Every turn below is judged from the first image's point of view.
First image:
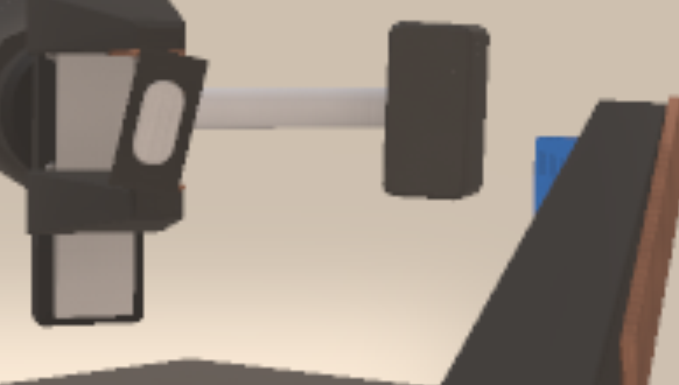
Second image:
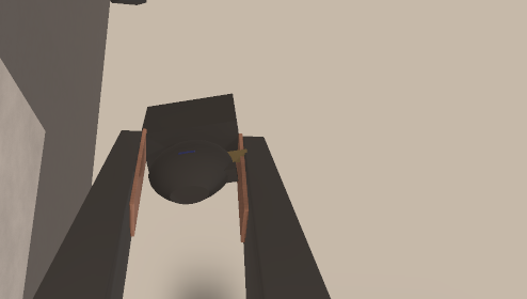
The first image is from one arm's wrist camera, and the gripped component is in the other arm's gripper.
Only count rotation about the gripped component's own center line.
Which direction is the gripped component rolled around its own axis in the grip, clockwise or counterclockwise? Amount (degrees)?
Clockwise, 12.3°
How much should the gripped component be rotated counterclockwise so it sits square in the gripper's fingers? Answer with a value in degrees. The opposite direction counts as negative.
12.3
